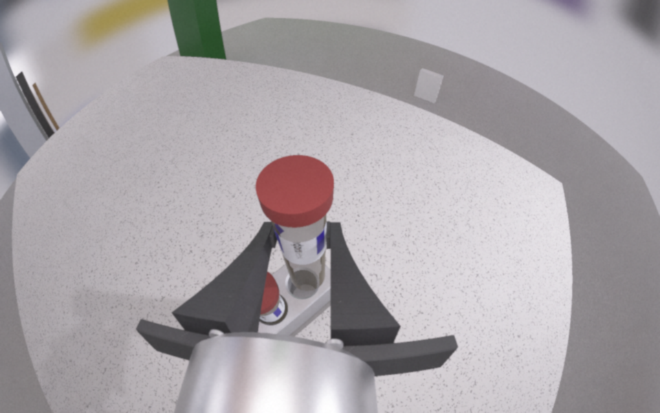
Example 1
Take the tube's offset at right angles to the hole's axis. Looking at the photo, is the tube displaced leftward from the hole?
No
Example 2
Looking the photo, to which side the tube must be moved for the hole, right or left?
Left
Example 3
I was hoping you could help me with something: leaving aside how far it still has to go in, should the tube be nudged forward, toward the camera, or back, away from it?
back
